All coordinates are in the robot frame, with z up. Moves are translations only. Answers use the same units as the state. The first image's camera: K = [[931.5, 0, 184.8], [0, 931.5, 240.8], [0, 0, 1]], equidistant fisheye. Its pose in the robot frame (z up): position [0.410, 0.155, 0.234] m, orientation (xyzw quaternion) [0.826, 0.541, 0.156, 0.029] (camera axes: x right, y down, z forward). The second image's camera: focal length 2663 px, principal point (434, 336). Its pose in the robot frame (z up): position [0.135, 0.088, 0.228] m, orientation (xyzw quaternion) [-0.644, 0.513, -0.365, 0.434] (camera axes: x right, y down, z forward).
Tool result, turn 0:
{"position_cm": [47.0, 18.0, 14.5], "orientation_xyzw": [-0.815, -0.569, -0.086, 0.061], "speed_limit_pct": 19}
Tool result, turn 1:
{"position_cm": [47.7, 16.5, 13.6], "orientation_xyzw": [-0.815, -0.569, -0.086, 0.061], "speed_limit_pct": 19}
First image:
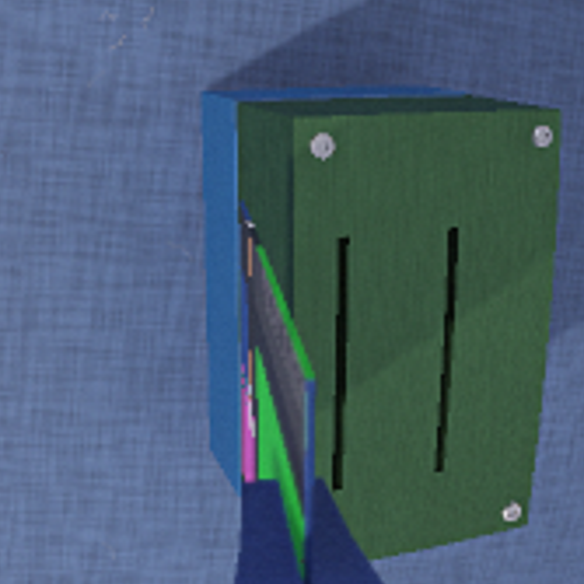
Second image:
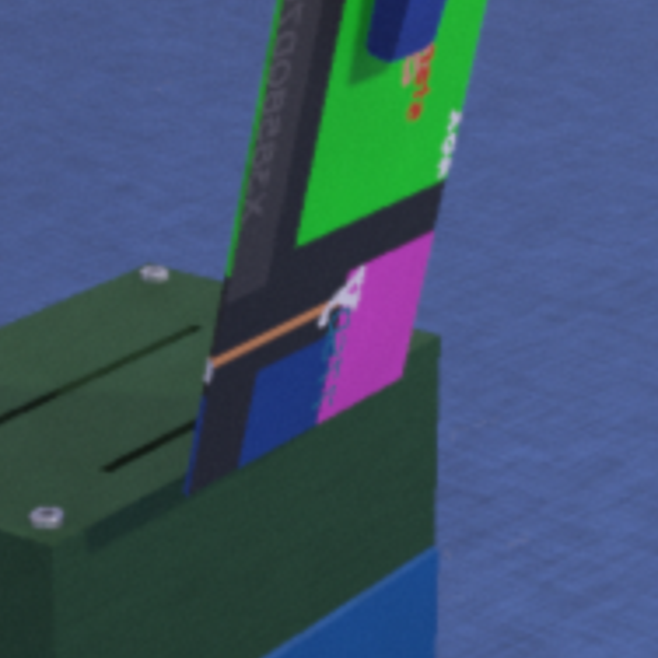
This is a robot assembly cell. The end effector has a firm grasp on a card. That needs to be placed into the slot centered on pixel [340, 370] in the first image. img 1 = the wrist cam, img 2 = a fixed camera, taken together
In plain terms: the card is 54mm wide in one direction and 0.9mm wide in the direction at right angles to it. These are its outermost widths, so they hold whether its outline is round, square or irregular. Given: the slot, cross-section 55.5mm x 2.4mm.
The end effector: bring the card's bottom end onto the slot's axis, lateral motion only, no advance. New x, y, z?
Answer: [49.4, 18.2, 13.6]
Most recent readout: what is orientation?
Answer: [-0.815, -0.569, -0.086, 0.061]
